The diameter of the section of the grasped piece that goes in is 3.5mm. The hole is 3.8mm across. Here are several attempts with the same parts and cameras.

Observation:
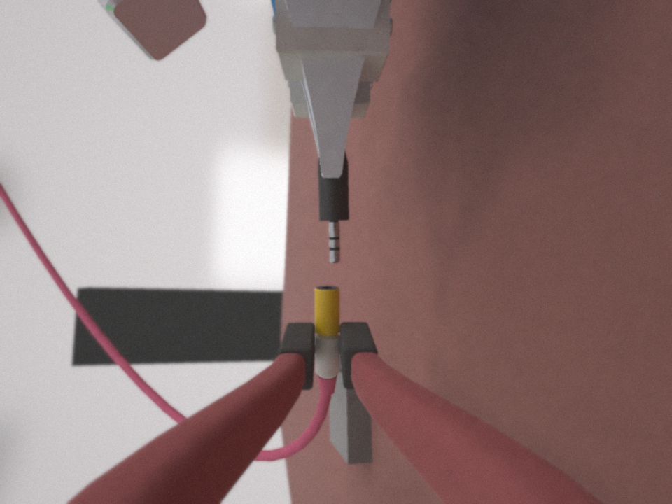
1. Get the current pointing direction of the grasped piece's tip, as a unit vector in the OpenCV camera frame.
[0.02, 0.99, 0.11]

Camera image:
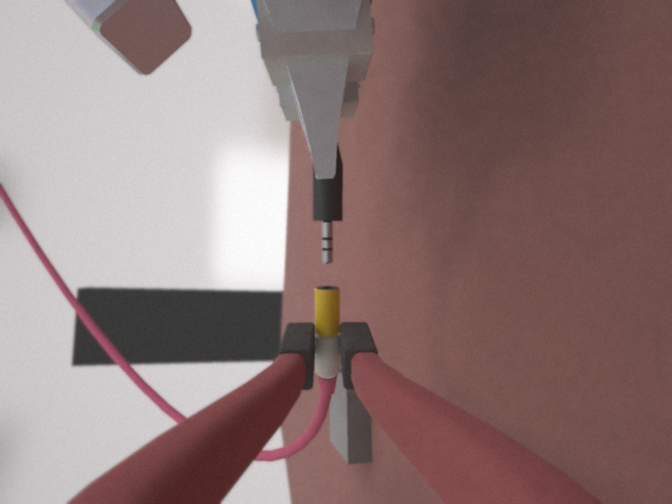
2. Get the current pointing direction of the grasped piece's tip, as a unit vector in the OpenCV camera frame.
[0.00, 1.00, 0.09]

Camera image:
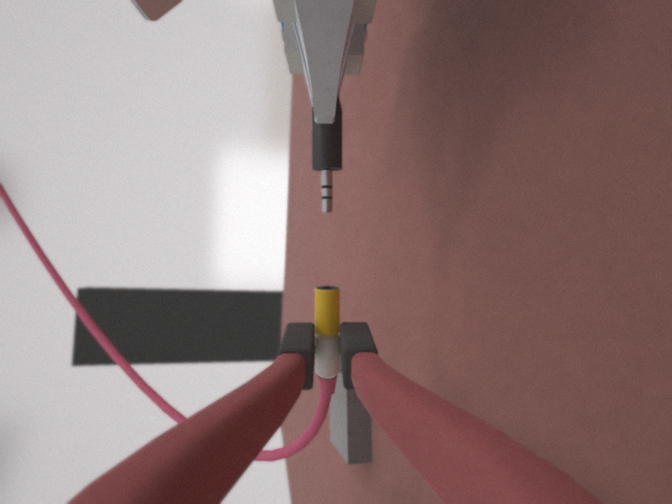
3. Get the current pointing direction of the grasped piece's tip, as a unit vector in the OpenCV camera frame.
[0.00, 1.00, 0.09]

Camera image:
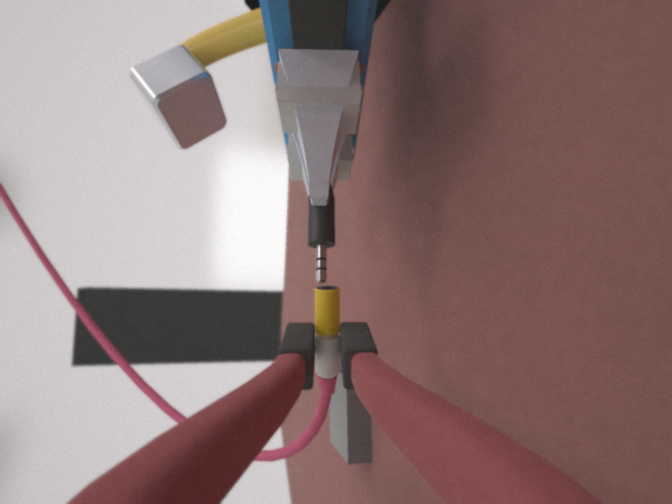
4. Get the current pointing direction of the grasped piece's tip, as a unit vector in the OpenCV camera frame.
[0.01, 0.95, -0.30]

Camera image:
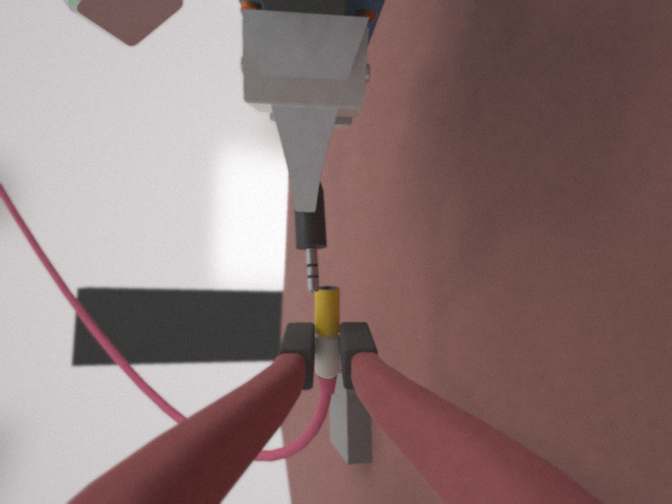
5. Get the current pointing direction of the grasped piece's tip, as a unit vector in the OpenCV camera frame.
[0.07, 0.99, -0.15]

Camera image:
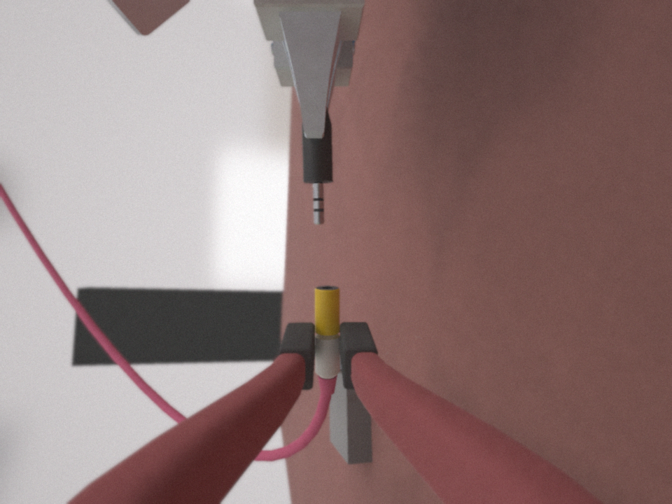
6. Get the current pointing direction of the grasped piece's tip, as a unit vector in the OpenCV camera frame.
[0.02, 1.00, 0.09]

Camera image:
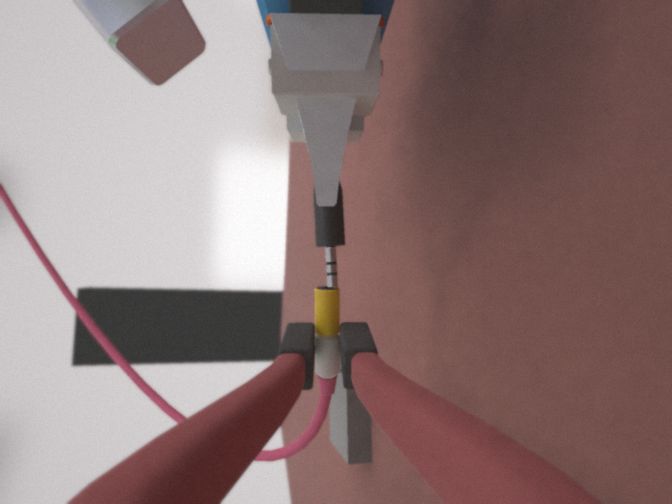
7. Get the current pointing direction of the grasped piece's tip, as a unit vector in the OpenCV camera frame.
[0.05, 1.00, -0.04]

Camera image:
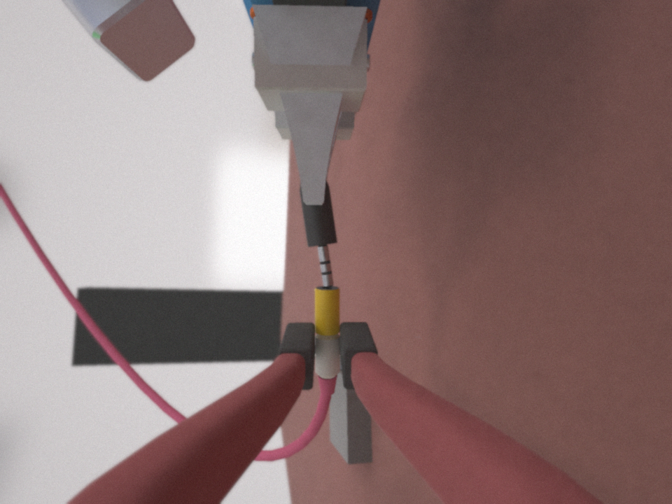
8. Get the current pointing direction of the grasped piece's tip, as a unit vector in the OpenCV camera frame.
[0.14, 0.99, 0.06]
